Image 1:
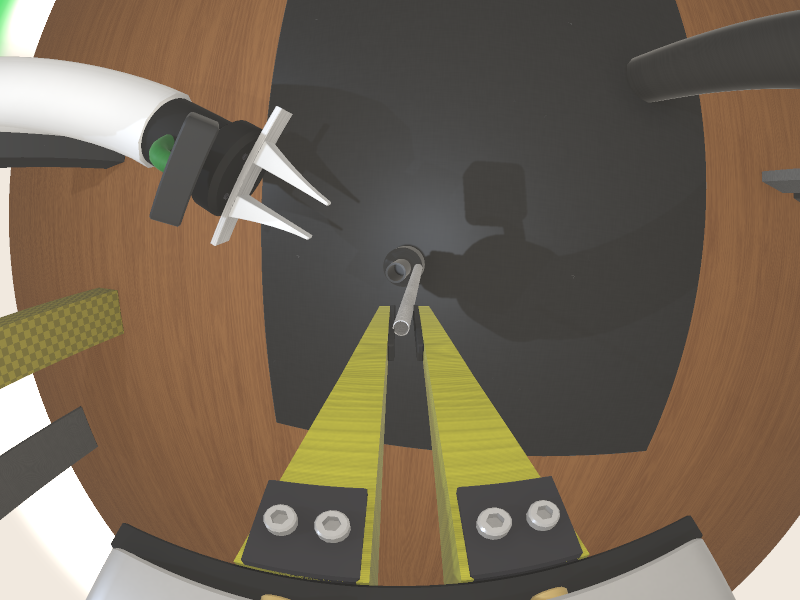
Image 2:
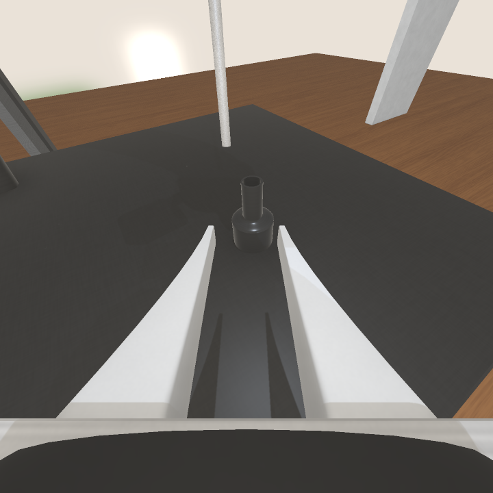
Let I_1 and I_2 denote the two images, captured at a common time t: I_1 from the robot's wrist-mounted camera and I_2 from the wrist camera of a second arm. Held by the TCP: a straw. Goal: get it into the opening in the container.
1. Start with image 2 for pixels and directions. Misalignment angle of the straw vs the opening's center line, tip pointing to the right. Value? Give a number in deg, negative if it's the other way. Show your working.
Tip at (226, 145)
50 mm back along its center line: (218, 47)
If it were straight, that would be at (216, 47)
The difference has a component of 2.0 px to the right
At about 1.9 px/mm, that's 2.0 / 1.9 = 1.1 mm
Its rear end leans asin(1.1 / 50) = 1° that way, so its tip points to the left
Answer: -1

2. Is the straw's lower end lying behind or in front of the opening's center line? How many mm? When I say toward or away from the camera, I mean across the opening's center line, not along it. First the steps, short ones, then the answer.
Image 2: tip at (226, 145), opening at (251, 181)
Image 1: tip at (418, 267), opening at (395, 272)
Let g be the gap along the axis, d the offset away from image 2's camera, and s the offset to the right in image 2
s ≈ -16.4 mm
In image 2 it looks 24.6 mm out along the axis: 0.85 g + 0.53 d + 0.03 s = 24.6
In image 1 it looks 7.4 mm across the axis (down is positive): 0.94 d + 0.33 s = 7.4
Solving: g = 21.0 mm, d = 13.6 mm
Answer: Behind, 13.6 mm

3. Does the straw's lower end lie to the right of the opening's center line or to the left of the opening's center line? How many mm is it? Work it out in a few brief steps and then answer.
Tip at (226, 145), opening at (251, 181)
Gap along the axis ≈ 21.1 mm
Pushed straight in, it lands at (229, 173)
Its miss has a component of 21.8 px to the left
Scale that way ≈ 1.33 px/mm
Offset = 21.8 / 1.33 = 16.4 mm
Answer: Left, 16.4 mm

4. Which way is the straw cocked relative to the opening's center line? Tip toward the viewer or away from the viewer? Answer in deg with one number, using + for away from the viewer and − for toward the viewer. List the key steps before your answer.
If it were straight, the straw would be seen about 67° from end-on
It's seen about 71° from end-on
Its rear end leans 71 - 67 = 4° away from the viewer, so its tip points toward the viewer
Answer: -4

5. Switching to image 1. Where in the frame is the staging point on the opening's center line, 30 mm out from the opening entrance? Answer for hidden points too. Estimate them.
(388, 278)

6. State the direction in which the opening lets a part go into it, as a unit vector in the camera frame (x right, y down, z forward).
[0.16, -0.23, 0.96]

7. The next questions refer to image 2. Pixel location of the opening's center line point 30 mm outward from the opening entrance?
(250, 138)

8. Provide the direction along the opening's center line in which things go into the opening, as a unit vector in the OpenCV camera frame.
[0.04, 0.66, 0.75]

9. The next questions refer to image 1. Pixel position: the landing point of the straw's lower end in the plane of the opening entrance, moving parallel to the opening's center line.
(421, 264)

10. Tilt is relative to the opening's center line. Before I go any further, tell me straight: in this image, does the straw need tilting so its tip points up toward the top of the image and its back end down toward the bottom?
No

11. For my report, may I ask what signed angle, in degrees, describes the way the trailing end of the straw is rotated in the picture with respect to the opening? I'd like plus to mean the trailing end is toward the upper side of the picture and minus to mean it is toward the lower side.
-3°
